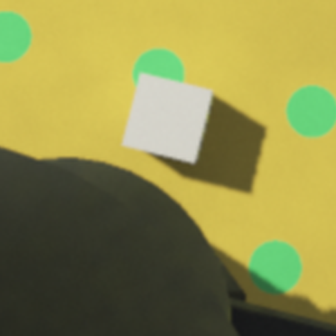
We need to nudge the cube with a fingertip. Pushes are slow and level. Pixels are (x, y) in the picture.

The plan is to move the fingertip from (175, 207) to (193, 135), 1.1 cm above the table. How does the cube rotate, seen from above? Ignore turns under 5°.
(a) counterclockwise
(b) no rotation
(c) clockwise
a

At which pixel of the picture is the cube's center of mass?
(170, 118)
